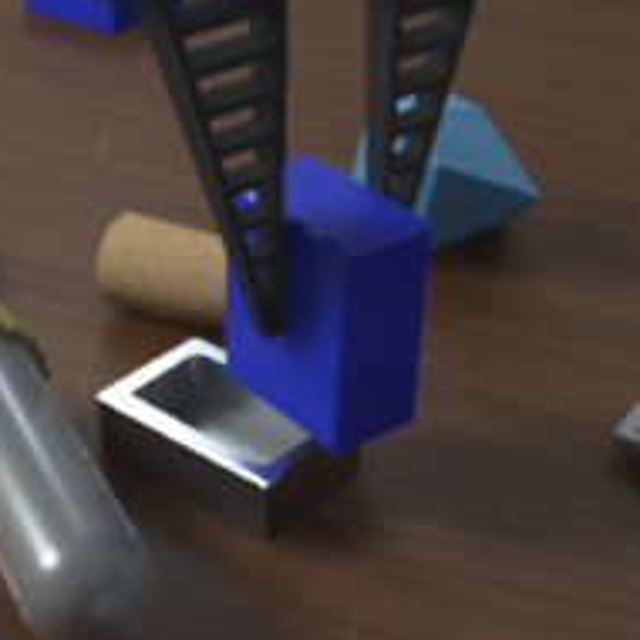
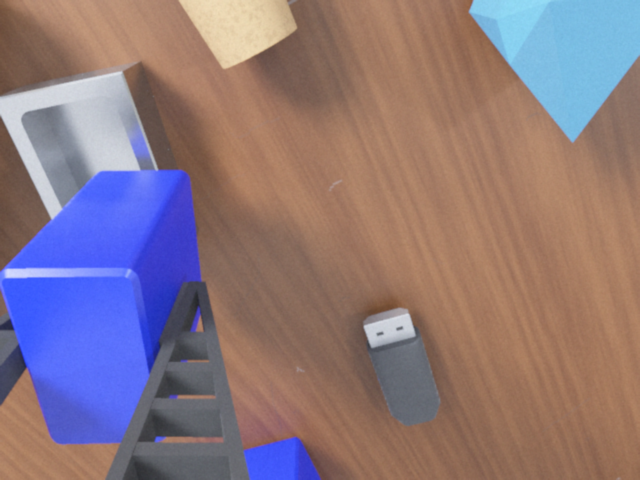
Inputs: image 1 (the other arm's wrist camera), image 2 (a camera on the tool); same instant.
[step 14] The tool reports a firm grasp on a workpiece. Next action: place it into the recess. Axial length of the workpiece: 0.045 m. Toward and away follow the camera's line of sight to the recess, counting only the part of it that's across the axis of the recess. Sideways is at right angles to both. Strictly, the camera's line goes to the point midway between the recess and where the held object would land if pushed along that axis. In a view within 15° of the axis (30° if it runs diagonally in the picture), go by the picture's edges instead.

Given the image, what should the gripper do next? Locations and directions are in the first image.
Turn the workpiece 12 deg counterclockwise, as seen from its tail end. Move the workpiece 18.4 mm left and 2.8 mm away from the camera. Then guide it straight in.
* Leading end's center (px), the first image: (317,397)
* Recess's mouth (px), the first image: (228,405)
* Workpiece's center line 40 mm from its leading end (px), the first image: (325,223)
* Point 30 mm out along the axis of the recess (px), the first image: (227,281)
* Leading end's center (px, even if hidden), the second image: (153,242)
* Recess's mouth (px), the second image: (97,183)
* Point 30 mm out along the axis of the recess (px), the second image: (41,242)
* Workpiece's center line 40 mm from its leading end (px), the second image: (99,347)
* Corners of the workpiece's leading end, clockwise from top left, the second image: (99,173), (185,172), (201,303), (125,303)
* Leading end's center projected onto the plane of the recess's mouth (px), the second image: (158,234)
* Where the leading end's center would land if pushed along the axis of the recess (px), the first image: (317,414)
